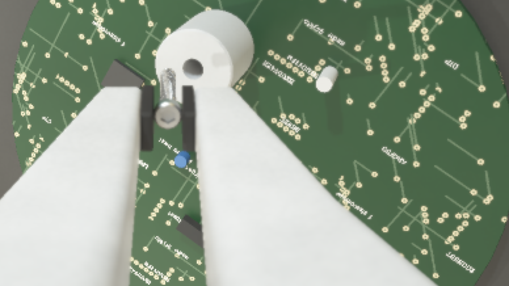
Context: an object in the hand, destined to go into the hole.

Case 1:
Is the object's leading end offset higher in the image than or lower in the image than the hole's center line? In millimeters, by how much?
0 mm
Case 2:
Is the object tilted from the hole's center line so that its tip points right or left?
left
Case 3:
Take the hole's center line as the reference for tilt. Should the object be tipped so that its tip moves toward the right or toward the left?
Its tip should move toward the right.
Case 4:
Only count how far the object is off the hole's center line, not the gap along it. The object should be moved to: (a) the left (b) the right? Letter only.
b
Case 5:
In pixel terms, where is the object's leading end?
[167, 74]
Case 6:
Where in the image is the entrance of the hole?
[192, 69]
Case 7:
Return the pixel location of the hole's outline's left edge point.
[182, 67]
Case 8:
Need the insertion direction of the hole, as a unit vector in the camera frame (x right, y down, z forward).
[0.35, -0.35, 0.87]
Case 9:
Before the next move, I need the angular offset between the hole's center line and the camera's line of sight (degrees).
26°
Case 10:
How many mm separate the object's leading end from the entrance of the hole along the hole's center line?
5 mm
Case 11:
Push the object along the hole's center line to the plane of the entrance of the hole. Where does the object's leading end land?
[177, 66]
